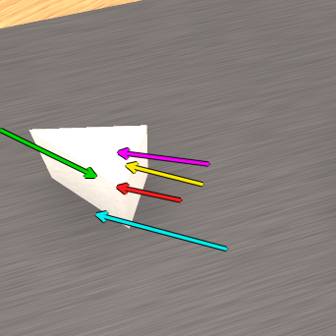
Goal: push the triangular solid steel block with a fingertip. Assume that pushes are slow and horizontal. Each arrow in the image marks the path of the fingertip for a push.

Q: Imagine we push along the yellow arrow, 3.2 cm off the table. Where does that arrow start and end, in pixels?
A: From [202, 184] to [127, 165]

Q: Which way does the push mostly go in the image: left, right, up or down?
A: left

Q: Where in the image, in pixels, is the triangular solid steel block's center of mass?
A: [105, 172]

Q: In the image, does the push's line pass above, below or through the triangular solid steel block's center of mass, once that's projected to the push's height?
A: Through it

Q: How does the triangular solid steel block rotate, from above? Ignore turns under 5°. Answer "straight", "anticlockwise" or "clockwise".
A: straight
